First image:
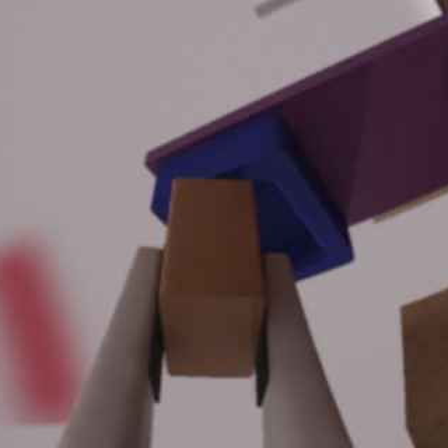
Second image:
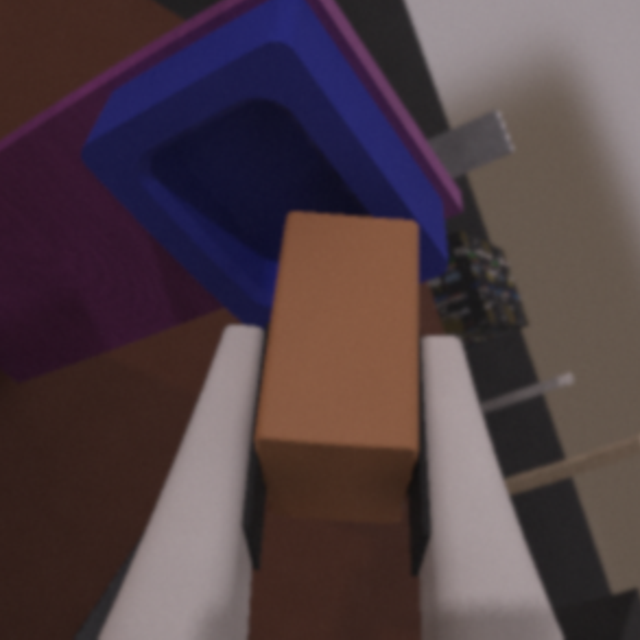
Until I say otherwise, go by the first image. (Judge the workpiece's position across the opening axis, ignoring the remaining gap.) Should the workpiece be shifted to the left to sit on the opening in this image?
No
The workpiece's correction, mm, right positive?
15 mm
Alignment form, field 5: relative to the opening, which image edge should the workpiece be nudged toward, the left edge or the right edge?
Right edge
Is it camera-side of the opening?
Yes.
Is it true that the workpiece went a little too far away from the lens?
No
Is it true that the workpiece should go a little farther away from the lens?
Yes
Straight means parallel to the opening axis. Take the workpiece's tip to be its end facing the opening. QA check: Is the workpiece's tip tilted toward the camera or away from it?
The tip is tilted 6° away from the camera.
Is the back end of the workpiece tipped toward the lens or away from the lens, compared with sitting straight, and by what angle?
Toward the lens, 6°
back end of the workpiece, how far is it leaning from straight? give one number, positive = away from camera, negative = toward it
-6°
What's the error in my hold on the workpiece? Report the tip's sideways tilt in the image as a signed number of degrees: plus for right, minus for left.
-2°
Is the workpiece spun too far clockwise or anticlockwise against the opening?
clockwise
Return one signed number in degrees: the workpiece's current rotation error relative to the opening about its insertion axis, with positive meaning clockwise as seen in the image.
34
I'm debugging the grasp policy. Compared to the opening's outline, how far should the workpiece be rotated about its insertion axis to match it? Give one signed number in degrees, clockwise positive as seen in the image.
-34°
